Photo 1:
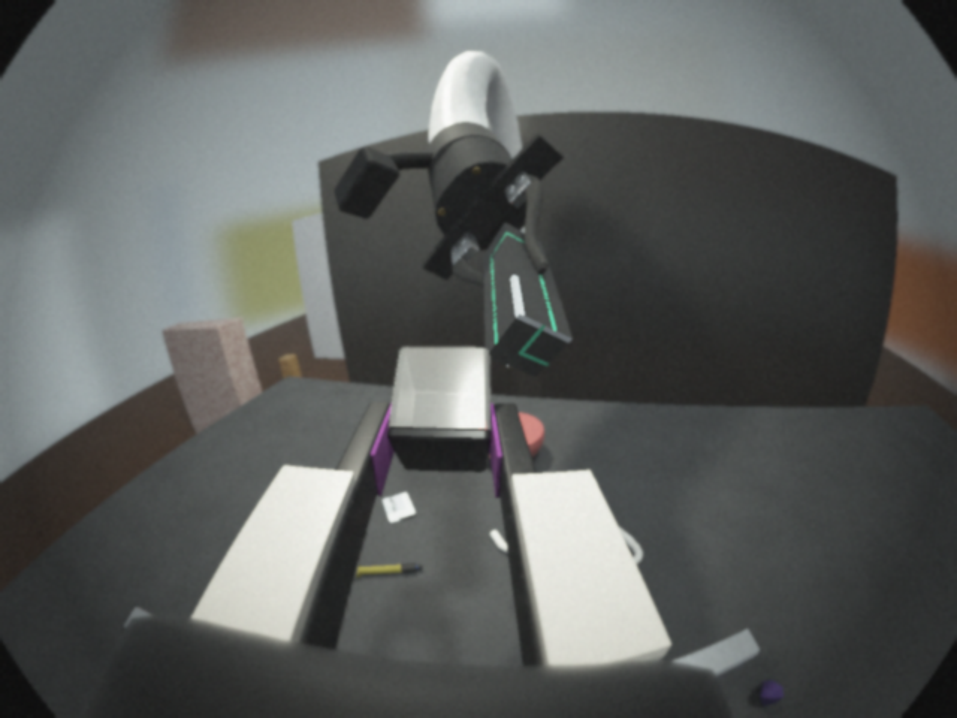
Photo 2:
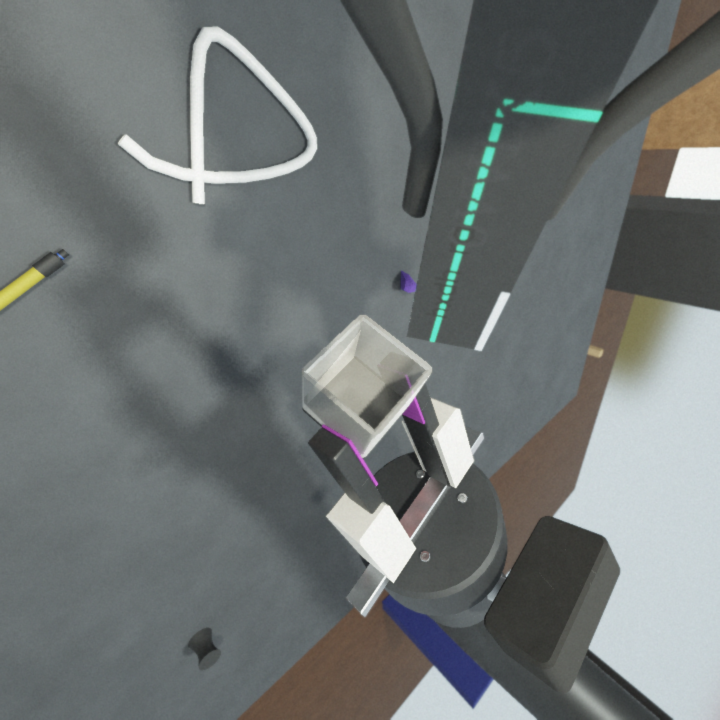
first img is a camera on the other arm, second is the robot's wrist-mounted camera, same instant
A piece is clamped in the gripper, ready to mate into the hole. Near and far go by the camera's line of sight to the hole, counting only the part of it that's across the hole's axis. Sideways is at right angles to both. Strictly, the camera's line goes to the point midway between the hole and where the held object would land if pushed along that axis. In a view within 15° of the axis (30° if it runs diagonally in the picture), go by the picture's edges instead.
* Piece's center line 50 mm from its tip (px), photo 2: (494, 169)
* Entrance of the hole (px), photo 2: (368, 370)
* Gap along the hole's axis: 7 mm
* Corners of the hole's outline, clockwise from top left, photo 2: (307, 371), (363, 319), (426, 369), (374, 428)
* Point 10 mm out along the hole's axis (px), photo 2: (373, 355)
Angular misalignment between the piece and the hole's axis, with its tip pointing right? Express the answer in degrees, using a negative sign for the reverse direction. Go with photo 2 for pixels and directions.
8.2
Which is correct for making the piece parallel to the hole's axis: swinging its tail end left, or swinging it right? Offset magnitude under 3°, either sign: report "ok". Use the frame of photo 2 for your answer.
Right
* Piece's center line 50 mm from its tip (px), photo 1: (517, 277)
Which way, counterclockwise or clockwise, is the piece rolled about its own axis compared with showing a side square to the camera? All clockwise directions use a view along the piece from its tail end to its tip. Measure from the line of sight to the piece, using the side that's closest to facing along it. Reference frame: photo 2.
Counterclockwise
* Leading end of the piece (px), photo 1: (528, 348)
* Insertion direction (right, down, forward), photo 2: [-0.14, 0.45, 0.88]
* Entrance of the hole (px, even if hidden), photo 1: (446, 373)
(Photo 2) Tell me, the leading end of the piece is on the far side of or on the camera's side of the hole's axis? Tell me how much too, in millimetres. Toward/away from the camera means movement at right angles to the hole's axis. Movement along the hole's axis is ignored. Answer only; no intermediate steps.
Far side, 28 mm
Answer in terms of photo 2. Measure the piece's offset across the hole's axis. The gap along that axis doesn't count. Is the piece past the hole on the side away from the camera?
Yes
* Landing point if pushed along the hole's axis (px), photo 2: (440, 326)
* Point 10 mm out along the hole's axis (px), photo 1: (447, 352)
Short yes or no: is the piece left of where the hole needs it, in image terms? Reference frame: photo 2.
No
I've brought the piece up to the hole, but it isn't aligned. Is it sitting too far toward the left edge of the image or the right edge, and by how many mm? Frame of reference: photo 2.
The right edge, 15 mm
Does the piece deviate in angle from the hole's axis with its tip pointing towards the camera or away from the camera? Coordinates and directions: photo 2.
Towards
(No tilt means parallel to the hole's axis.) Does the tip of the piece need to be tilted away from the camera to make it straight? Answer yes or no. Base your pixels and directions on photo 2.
yes
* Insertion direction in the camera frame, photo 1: [0.00, 0.80, -0.60]
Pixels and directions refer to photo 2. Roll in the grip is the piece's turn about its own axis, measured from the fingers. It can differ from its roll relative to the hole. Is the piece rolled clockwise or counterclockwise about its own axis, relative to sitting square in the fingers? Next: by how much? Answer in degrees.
Clockwise, 10.6°
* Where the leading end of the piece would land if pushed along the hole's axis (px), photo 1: (530, 362)
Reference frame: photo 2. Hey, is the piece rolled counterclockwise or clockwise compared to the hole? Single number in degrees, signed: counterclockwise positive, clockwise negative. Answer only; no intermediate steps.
27.3
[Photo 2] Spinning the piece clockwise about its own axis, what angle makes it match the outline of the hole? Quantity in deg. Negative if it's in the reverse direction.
27.3
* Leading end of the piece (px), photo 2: (447, 315)
